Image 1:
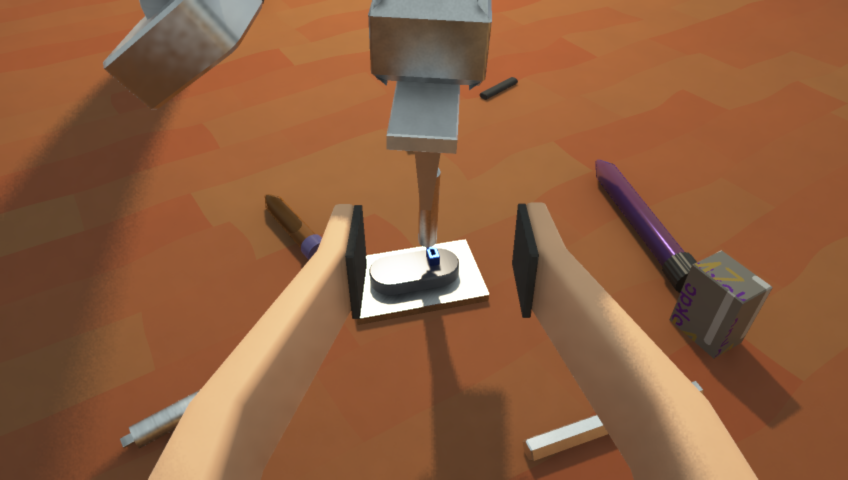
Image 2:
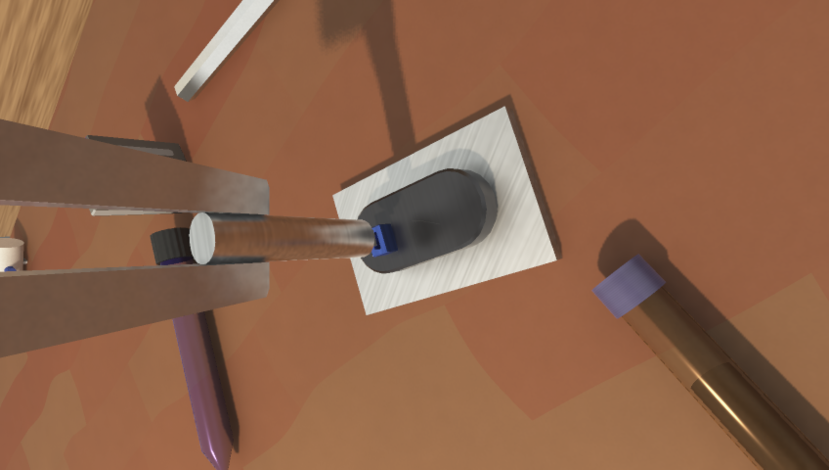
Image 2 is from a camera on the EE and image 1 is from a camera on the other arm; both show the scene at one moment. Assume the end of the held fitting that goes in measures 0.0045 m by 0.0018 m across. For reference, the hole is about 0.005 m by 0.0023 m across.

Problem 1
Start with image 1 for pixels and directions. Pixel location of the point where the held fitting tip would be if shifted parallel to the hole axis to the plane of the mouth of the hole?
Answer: (427, 253)

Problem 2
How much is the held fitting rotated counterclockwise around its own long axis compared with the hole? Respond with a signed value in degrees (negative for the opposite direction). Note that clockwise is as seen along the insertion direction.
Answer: -1

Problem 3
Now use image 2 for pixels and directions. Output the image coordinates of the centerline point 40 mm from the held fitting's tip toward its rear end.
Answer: (240, 238)

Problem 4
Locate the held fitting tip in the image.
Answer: (373, 238)

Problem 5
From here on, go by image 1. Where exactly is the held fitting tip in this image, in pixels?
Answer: (427, 246)

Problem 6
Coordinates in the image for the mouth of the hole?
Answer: (432, 252)

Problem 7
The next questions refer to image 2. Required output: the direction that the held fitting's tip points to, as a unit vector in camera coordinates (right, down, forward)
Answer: [0.59, 0.01, 0.80]

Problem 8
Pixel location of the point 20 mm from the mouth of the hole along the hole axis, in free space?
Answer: (323, 247)

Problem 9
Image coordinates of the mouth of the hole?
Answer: (375, 241)

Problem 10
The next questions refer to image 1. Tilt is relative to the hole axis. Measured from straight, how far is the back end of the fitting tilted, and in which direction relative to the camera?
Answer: 4°, toward the camera

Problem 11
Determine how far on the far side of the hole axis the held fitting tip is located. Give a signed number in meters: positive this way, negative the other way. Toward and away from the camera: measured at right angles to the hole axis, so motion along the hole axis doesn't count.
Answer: -0.0009

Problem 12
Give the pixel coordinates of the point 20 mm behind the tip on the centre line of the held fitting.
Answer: (428, 217)

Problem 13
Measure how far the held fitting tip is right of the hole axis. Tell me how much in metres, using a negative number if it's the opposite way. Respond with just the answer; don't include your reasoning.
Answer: -0.0029

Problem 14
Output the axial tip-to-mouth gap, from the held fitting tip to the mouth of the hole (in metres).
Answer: 0.0043 m

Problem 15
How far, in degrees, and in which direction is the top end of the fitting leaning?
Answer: 2° to the right

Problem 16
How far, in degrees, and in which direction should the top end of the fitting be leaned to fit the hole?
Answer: 2° to the left

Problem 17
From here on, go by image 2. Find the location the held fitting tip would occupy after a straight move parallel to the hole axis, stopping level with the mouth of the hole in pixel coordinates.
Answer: (383, 237)

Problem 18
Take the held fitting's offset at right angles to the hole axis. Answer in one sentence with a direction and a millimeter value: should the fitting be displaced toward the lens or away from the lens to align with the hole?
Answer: It should be displaced 3.0 mm away from the lens.

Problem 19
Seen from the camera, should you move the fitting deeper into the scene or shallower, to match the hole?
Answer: Deeper
